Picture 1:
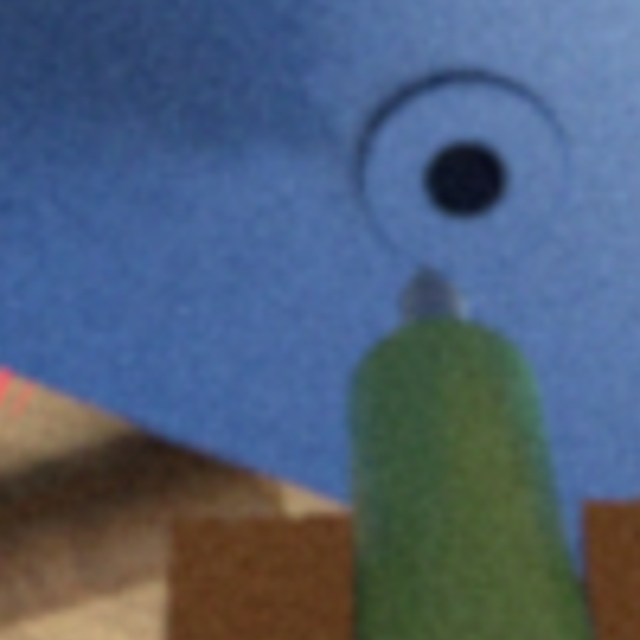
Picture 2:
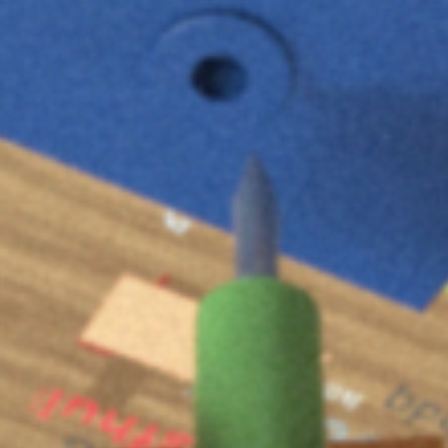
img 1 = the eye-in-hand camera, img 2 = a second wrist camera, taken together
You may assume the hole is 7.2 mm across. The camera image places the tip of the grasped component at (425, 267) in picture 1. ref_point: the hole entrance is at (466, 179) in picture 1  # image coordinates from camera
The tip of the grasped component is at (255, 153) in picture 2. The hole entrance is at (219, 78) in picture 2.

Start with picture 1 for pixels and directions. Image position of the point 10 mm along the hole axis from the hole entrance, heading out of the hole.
(479, 232)
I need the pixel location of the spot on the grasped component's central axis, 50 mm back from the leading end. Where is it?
(466, 595)
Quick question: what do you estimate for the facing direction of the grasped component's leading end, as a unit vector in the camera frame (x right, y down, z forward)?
[-0.08, -0.45, 0.89]
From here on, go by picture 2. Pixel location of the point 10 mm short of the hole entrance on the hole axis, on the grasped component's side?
(216, 133)
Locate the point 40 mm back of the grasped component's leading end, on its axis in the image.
(260, 442)
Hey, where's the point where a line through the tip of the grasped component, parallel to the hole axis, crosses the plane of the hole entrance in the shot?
(258, 74)
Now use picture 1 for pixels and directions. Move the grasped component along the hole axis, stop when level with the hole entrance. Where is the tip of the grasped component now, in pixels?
(410, 191)
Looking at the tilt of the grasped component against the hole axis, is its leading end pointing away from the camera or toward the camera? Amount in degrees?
away, 4°
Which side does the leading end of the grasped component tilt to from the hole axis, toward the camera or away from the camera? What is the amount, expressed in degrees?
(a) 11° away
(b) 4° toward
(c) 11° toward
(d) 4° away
d
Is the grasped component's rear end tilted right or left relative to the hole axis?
left
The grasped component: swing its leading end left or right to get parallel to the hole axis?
left
